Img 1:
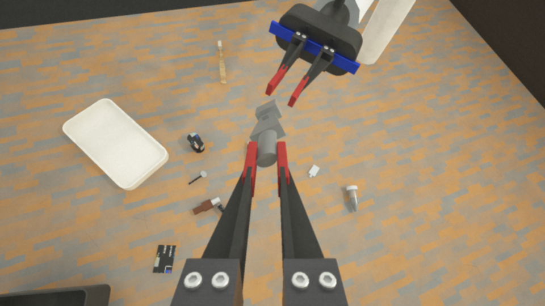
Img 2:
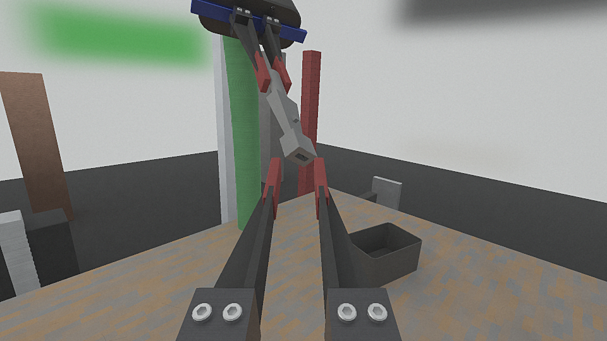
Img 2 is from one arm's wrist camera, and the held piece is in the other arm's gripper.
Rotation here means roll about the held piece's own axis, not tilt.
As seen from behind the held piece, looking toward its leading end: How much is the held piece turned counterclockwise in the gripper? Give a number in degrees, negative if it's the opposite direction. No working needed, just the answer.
27
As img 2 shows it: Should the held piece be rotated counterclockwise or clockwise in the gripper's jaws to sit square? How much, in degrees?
27° counterclockwise
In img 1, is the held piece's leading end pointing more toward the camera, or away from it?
Away
